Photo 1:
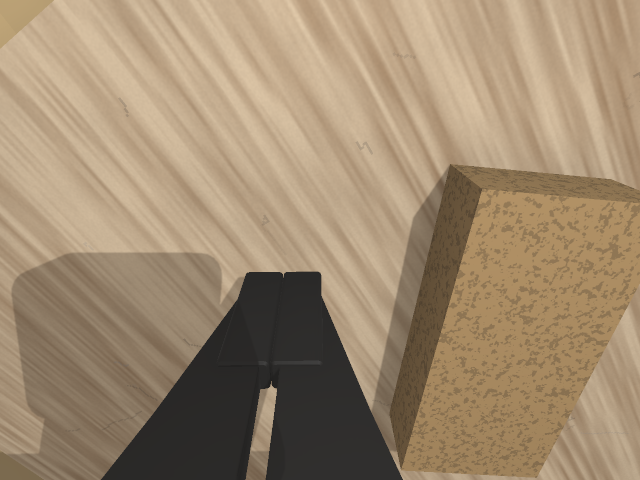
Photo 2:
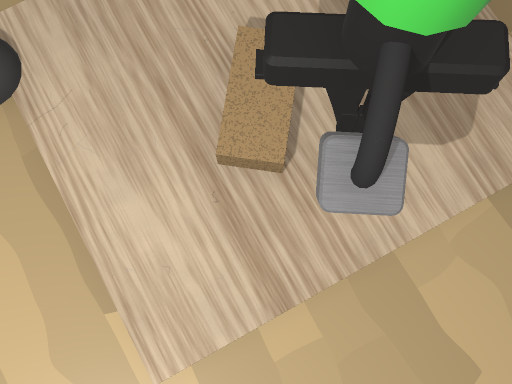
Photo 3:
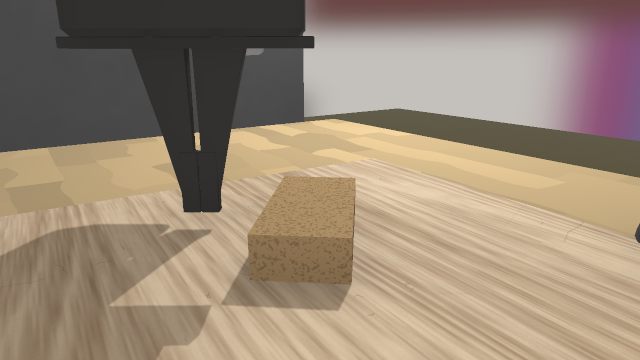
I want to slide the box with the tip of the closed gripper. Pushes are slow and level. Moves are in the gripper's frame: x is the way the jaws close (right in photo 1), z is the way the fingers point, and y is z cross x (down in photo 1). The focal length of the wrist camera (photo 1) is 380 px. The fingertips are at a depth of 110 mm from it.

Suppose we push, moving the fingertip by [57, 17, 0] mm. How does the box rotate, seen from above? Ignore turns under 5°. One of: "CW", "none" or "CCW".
none

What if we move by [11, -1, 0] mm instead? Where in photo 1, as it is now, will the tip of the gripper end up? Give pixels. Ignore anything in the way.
[320, 279]

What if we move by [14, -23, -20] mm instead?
[338, 237]

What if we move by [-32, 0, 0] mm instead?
[173, 283]

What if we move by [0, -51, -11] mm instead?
[268, 99]
